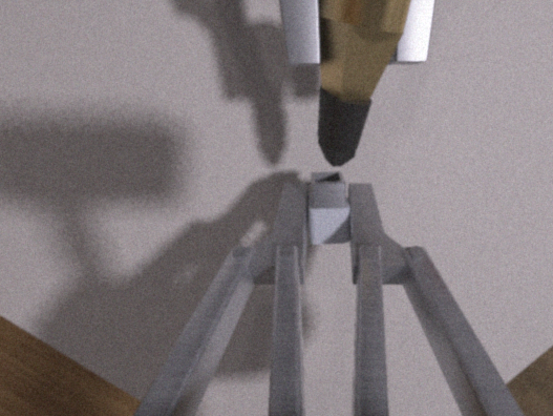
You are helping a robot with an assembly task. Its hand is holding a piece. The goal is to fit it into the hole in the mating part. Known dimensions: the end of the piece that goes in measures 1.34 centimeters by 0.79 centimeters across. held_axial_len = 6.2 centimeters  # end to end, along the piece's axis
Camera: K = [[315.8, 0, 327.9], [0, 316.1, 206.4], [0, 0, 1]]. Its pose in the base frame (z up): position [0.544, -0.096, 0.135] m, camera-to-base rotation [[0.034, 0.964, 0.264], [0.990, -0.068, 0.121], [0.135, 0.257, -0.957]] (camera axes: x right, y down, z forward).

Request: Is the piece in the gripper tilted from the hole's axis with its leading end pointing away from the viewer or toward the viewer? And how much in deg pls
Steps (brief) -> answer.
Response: If it were straight, the piece would be seen about 79° from end-on
It's seen about 65° from end-on
Its tail end leans 79 - 65 = 14° toward the viewer, so its leading end points away from the viewer
So: Away, 14 deg

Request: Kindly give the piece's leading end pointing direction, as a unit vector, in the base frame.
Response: [0.93, -0.14, -0.33]

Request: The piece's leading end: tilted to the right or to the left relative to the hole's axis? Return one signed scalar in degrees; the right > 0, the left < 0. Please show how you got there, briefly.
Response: Leading end at (333, 162)
30 mm back along its center line: (348, 75)
If it were straight, that would be at (331, 72)
The difference has a component of 16.1 px to the right
At about 3.12 px/mm, that's 16.1 / 3.12 = 5.2 mm
Its tail end leans asin(5.2 / 30) = 10° that way, so its leading end points to the left
So: -10

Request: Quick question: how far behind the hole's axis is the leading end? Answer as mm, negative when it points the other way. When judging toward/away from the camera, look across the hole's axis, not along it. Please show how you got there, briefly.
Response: Leading end at (333, 162), hole at (327, 176)
Gap along the axis ≈ 7.0 mm
Pushed straight in, it lands at (333, 181)
Its miss has a component of 4.8 px toward the viewer
Scale that way ≈ 0.65 px/mm
Offset = 4.8 / 0.65 = 7.4 mm
So: -7.4

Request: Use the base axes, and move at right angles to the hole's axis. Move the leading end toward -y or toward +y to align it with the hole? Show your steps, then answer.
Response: Move to the right ≈ -2.4 mm, along [0.01, 0.99, 0.14]
Move away from the viewer ≈ 7.3 mm, along [-0.07, 0.14, -0.99]
y: -2.4 × 0.99 + 7.3 × 0.14 = -1.4 mm
So: -y

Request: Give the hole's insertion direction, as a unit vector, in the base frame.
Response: [1.00, 0.00, -0.07]

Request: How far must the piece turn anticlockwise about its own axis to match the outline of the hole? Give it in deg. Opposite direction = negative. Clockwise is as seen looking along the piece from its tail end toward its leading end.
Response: -24

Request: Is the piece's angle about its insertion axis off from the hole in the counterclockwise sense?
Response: Yes.

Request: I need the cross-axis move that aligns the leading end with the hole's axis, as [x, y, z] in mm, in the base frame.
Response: [-0.5, -1.4, -7.5]

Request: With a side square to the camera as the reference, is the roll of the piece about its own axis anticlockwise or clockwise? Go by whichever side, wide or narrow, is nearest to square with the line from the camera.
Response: Anticlockwise

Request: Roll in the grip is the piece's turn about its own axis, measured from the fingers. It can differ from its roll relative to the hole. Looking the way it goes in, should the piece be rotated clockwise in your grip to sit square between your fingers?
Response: Yes

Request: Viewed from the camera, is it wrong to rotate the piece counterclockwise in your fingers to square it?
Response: Yes
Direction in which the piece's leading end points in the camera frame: [-0.15, 0.82, 0.55]
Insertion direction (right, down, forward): [0.02, 0.94, 0.33]
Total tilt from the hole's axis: 17 deg
